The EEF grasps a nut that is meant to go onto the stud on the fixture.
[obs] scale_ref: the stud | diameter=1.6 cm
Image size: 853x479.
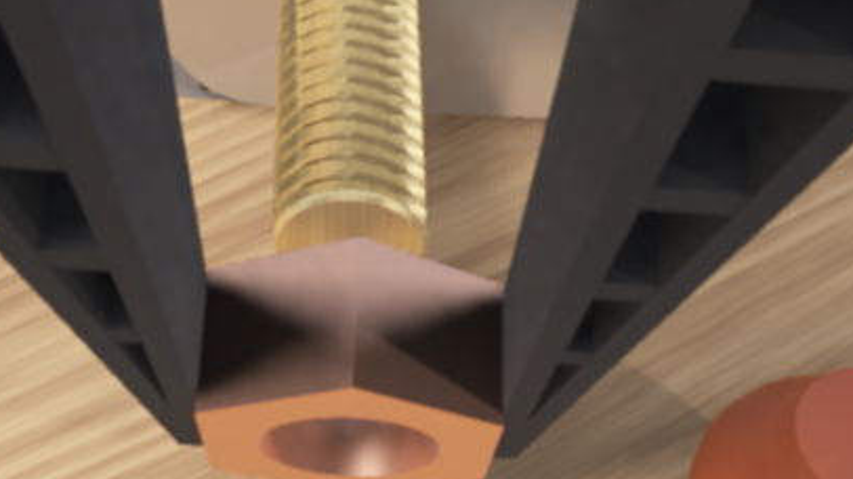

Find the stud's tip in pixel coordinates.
[350, 247]
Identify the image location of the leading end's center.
[356, 310]
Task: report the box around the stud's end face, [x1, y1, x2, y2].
[277, 200, 422, 290]
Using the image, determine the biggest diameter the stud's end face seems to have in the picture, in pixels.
146
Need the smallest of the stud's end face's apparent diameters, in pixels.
90
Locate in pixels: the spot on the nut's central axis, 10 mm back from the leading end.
[351, 411]
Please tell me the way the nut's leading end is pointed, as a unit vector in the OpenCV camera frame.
[0.00, -0.94, 0.34]
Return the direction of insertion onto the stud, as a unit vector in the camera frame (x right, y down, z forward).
[-0.06, -0.87, 0.50]
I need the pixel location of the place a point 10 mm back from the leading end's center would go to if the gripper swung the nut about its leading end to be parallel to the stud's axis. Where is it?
[356, 402]
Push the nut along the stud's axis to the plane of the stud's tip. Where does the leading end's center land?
[355, 221]
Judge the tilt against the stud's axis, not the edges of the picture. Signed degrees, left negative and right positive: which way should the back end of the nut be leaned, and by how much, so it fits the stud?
+2°
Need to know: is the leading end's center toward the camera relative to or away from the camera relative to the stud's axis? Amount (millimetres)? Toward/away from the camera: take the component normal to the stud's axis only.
4 mm toward
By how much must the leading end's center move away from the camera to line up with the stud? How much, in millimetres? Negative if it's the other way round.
4
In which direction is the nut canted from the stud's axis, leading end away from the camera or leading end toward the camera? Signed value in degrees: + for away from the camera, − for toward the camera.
-10
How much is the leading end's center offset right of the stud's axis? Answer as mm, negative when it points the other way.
1
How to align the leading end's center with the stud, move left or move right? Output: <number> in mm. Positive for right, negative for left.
-1
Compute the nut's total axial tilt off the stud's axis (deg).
10
